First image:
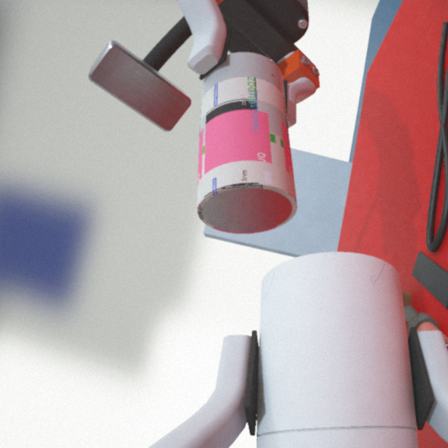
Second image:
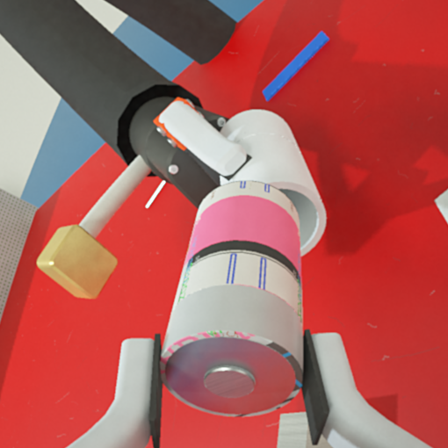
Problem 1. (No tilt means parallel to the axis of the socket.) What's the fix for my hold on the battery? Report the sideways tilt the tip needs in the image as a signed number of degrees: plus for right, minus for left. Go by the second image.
-9°

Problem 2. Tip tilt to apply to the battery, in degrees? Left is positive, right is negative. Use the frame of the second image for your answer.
+9°

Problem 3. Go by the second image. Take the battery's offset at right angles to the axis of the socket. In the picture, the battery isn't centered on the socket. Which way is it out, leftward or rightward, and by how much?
Leftward, 10 mm

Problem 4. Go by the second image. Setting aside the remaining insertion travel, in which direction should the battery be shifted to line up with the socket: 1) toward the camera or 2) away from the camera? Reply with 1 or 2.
2

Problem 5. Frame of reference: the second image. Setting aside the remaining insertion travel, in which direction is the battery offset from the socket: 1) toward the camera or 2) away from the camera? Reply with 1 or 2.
1

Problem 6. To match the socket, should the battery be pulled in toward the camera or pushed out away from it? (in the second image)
Pushed out
